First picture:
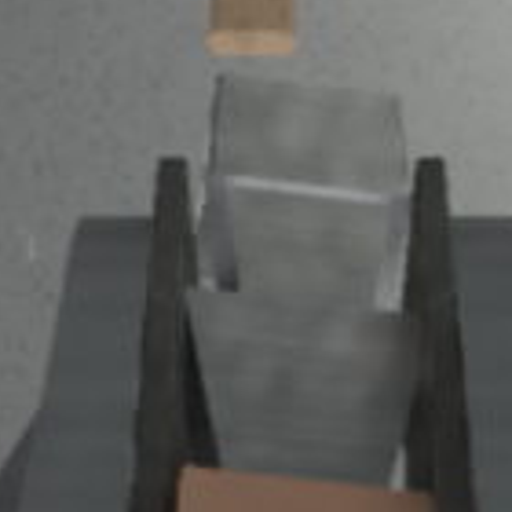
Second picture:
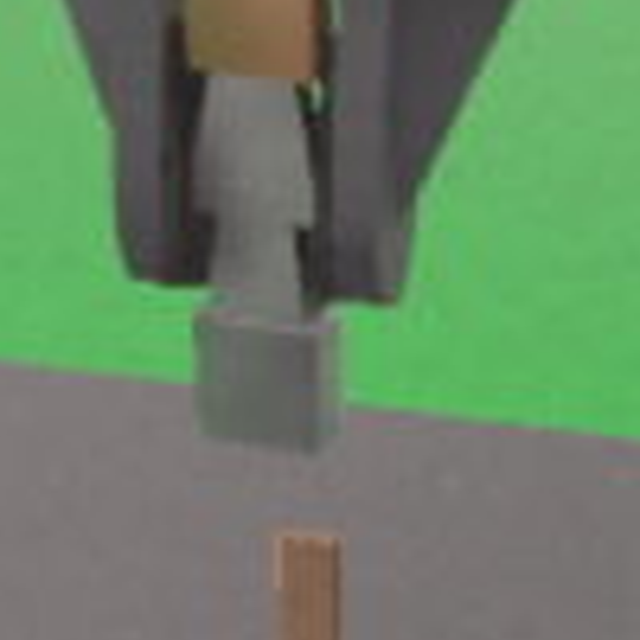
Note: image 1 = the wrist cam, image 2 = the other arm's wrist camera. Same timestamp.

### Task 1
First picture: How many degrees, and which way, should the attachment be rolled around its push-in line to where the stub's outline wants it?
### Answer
9° counterclockwise.

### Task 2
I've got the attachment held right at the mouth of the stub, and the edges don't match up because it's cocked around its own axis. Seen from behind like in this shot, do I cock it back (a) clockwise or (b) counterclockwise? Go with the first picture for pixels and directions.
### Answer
b

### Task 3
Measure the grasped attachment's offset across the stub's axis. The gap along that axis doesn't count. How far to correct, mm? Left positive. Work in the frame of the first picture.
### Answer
4 mm

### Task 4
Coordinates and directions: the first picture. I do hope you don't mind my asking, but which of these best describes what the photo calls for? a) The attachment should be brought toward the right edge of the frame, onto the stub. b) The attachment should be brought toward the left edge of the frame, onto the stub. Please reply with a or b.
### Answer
b

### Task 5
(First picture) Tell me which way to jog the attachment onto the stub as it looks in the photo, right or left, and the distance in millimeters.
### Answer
Left, 4 millimeters

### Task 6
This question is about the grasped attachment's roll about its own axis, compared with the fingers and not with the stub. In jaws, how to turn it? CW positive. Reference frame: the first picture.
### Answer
-9°

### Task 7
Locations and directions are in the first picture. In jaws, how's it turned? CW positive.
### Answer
+9°

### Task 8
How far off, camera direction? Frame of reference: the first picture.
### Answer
1 mm too far from the camera.

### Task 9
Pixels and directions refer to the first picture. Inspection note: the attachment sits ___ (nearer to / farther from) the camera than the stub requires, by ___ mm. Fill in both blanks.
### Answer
Farther from, 1 mm
